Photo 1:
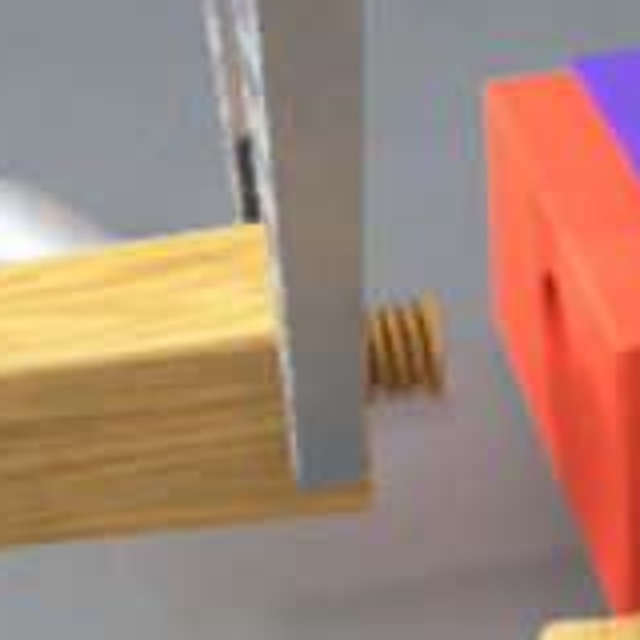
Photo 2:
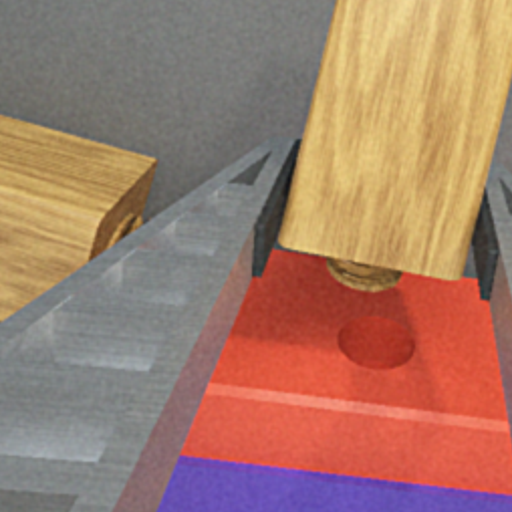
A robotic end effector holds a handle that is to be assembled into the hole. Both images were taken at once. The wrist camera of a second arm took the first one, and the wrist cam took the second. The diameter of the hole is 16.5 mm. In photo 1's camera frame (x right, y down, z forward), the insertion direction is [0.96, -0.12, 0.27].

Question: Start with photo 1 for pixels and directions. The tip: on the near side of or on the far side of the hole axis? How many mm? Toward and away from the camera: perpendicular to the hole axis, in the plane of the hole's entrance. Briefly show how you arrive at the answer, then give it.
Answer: Photo 1: tip at (437, 346), hole at (554, 323)
Photo 2: tip at (363, 268), hole at (376, 341)
Let g be the gap along the axis, d the offset away from photo 1's camera, and s the offset downward in photo 1
s ≈ 0.6 mm
In photo 1 it looks 17.4 mm out along the axis: 0.98 g + 0.19 d = 17.4
In photo 2 it looks -5.2 mm across the axis (right is positive): 0.8 d - 0.6 s = -5.2
Solving: g = 18.9 mm, d = -6.0 mm
Answer: 6.0 mm to the near side
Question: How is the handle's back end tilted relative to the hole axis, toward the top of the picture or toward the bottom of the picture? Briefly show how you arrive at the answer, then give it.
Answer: Tip at (437, 346)
50 mm back along its center line: (82, 391)
If it were straight, that would be at (81, 403)
The difference has a component of 11.3 px toward the top of the picture
At about 7.2 px/mm, that's 11.3 / 7.2 = 1.6 mm
Its back end leans asin(1.6 / 50) = 2° that way, so its tip points toward the bottom of the picture
Answer: up
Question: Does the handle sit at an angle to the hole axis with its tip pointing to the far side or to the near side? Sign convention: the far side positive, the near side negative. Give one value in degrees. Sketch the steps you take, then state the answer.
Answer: If it were straight, the handle would be seen about 83° from end-on
It's seen about 86° from end-on
Its back end leans 86 - 83 = 3° to the far side, so its tip points to the near side
Answer: -3
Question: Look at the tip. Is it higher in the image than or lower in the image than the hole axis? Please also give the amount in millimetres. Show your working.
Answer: Tip at (437, 346), hole at (554, 323)
Gap along the axis ≈ 18.9 mm
Pushed straight in, it lands at (562, 326)
Its miss has a component of 3.9 px toward the bottom of the picture
Scale that way ≈ 6.65 px/mm
Offset = 3.9 / 6.65 = 0.6 mm
Answer: 0.6 mm lower
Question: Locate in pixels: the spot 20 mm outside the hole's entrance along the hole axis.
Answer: (424, 344)
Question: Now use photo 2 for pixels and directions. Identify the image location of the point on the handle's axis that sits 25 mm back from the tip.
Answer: (391, 155)
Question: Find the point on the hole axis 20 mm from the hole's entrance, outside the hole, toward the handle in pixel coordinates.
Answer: (392, 259)
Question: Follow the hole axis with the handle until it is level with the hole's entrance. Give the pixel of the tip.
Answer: (349, 347)
